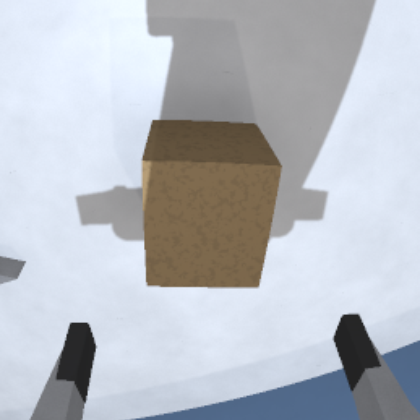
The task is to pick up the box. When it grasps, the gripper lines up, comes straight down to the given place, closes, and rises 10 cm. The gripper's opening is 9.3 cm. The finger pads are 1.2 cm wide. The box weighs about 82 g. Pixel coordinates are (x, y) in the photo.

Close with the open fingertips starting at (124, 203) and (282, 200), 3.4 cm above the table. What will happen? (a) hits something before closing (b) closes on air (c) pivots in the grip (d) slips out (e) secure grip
e
